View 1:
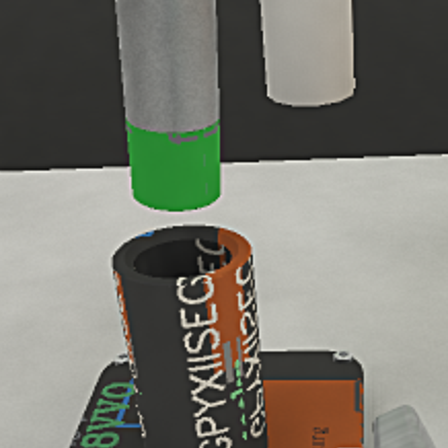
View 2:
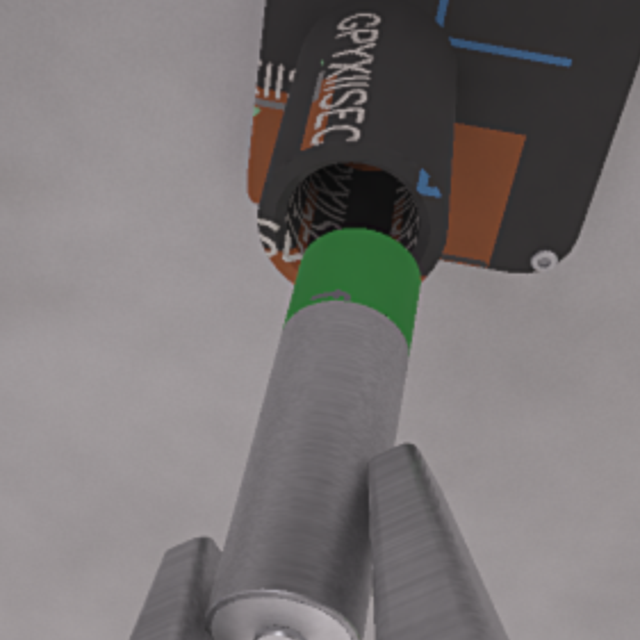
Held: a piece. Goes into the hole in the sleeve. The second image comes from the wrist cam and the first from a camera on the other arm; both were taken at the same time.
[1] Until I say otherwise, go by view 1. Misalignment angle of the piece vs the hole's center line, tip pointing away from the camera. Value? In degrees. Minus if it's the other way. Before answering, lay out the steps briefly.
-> If it were straight, the piece would be seen about 69° from end-on
It's seen about 66° from end-on
Its back end leans 69 - 66 = 3° towards the camera, so its tip points away from the camera
Answer: +3

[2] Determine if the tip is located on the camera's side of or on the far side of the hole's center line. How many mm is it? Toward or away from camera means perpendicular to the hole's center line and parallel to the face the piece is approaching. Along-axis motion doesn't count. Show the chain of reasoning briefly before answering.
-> View 1: tip at [177, 193], hole at [181, 252]
View 2: tip at [359, 277], hole at [351, 228]
Let g be the gap along the axis, d the offset away from view 1's camera, and s the offset to the right in view 1
s ≈ 0.6 mm
In view 1 it looks 12.0 mm out along the axis: 0.91 g + 0.41 d = 12.0
In view 2 it looks 2.4 mm across the axis (right is positive): 0.98 d + 0.19 s = 2.4
Solving: g = 12.1 mm, d = 2.3 mm
Answer: far side, 2.3 mm

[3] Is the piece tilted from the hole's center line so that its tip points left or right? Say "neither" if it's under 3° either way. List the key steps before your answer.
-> Tip at [177, 193]
30 mm back along its center line: [168, 44]
If it were straight, that would be at [157, 42]
The difference has a component of 10.5 px right
At about 5.31 px/mm, that's 10.5 / 5.31 = 2.0 mm
Its back end leans asin(2.0 / 30) = 4° that way, so its tip points left
Answer: left

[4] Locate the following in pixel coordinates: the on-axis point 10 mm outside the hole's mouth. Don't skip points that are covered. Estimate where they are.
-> [176, 208]

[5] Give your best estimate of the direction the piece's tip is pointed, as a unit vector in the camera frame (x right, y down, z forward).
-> [-0.04, 0.79, 0.62]

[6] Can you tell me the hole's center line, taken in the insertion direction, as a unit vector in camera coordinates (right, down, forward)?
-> [0.03, 0.81, 0.58]

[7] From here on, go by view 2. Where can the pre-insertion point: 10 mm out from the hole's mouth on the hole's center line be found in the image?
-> [345, 265]

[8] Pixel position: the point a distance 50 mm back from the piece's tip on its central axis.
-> [303, 538]

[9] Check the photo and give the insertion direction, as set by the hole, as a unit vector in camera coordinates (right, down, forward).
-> [0.12, -0.71, 0.70]

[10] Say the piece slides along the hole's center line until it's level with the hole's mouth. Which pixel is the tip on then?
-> [366, 231]

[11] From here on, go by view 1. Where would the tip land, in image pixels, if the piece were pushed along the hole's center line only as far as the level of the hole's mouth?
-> [184, 247]

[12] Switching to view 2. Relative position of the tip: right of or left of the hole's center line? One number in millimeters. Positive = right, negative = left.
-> +2.4
